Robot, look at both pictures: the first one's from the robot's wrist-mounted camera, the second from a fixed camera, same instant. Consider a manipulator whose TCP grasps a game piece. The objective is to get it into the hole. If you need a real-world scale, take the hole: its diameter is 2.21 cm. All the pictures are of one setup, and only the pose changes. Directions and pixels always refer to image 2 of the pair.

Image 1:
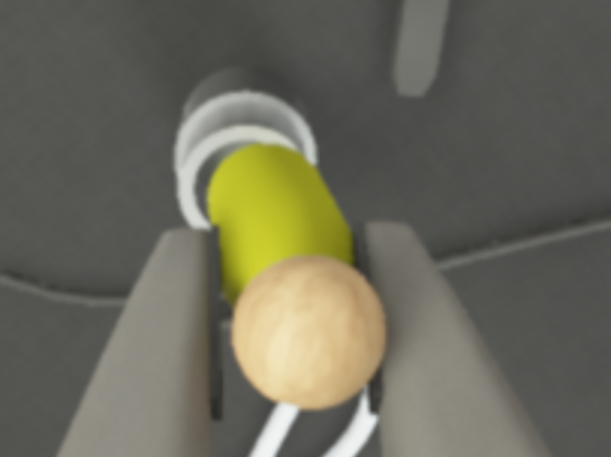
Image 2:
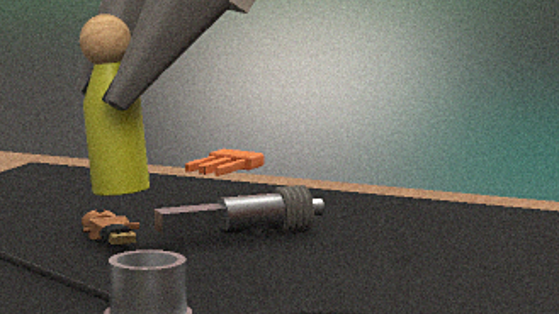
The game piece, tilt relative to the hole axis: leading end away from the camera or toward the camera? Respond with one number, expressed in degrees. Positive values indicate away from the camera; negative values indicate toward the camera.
-2
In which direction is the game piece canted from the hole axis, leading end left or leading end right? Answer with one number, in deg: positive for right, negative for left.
5
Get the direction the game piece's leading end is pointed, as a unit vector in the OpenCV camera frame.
[0.10, 0.99, 0.11]
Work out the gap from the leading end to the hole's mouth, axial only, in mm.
25

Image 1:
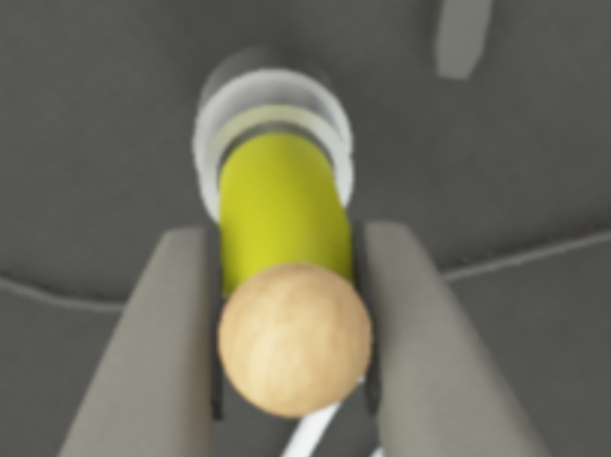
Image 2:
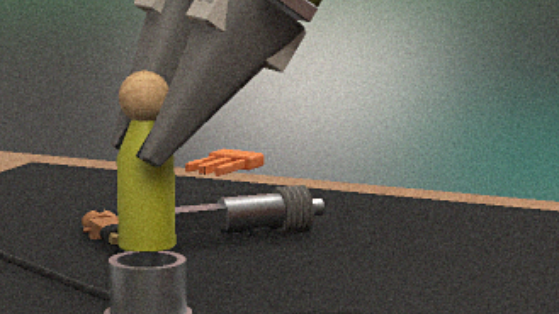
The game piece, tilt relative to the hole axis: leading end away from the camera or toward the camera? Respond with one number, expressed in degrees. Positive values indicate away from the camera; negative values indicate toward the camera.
0
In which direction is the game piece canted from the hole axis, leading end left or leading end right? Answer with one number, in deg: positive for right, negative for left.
0
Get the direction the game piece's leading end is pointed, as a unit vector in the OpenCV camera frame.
[0.02, 0.99, 0.15]
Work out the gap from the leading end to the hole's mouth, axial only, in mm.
5

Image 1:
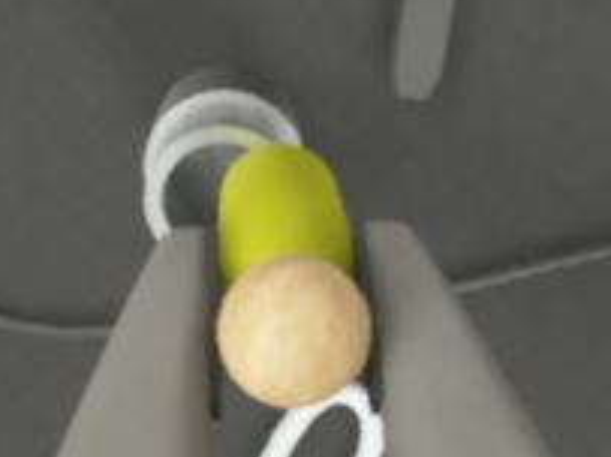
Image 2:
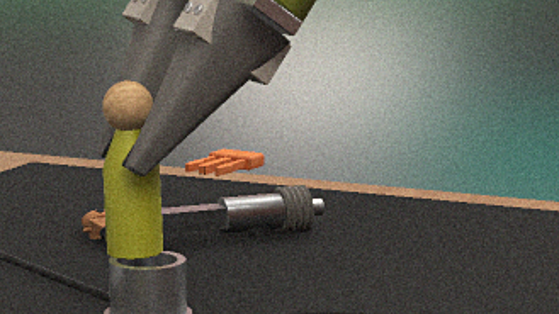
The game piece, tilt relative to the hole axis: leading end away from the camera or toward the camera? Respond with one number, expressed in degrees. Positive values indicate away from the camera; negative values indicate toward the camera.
1
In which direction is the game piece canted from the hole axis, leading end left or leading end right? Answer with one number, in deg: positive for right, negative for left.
2
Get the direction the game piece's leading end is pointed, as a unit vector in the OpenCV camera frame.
[0.05, 0.98, 0.17]
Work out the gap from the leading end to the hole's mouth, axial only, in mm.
1

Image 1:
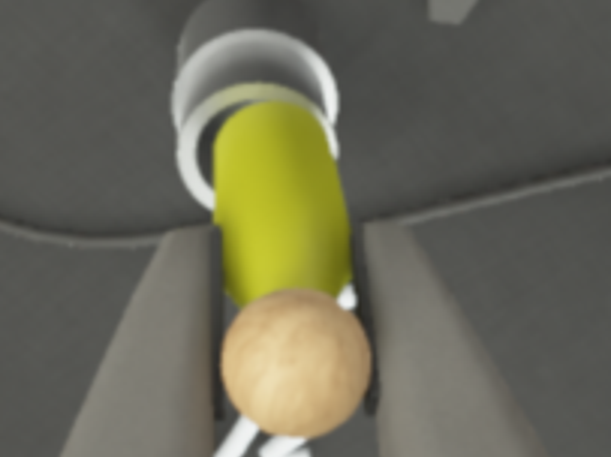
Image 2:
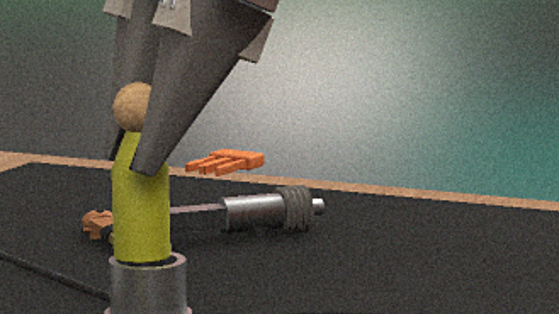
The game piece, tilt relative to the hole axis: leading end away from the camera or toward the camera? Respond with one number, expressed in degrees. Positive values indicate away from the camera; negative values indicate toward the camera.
-1
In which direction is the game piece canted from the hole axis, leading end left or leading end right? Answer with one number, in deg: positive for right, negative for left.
0
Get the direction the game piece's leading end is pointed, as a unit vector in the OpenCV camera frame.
[0.02, 0.99, 0.14]
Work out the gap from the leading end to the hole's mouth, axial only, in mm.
1

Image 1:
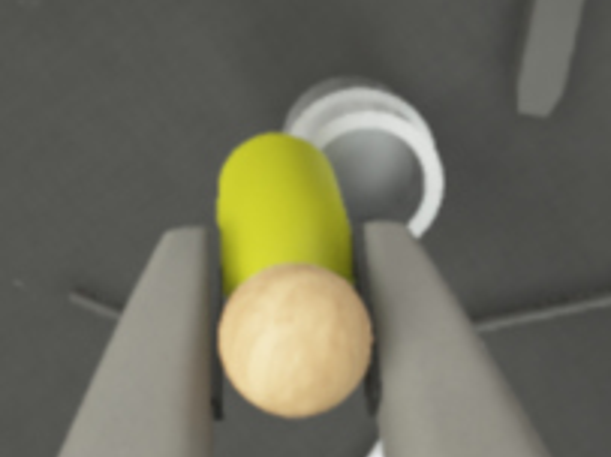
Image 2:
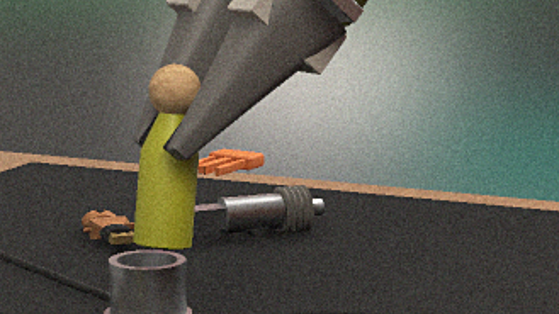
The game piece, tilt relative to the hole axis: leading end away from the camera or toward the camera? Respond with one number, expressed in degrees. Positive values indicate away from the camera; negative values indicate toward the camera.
-5
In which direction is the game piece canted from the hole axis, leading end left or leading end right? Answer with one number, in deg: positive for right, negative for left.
-5
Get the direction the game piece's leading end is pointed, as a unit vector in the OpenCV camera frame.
[-0.08, 1.00, 0.06]
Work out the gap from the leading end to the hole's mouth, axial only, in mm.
9

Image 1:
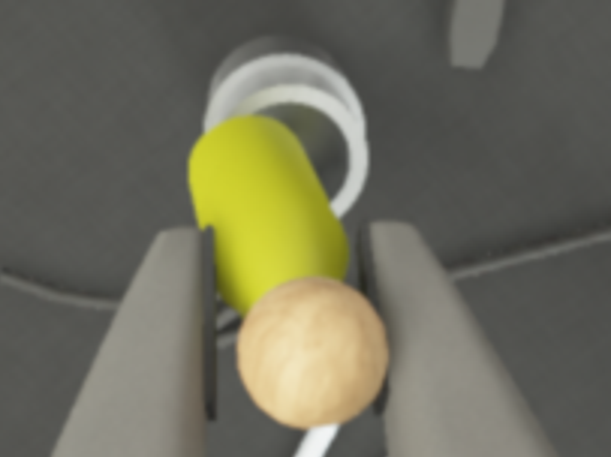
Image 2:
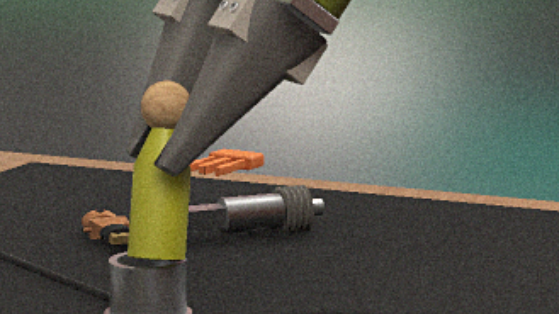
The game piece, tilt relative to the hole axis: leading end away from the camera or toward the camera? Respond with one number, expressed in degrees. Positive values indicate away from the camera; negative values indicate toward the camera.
-11
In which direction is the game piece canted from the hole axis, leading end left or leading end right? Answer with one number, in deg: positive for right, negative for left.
-5
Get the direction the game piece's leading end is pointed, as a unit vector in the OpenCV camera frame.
[-0.07, 1.00, -0.04]
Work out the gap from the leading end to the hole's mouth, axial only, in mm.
2
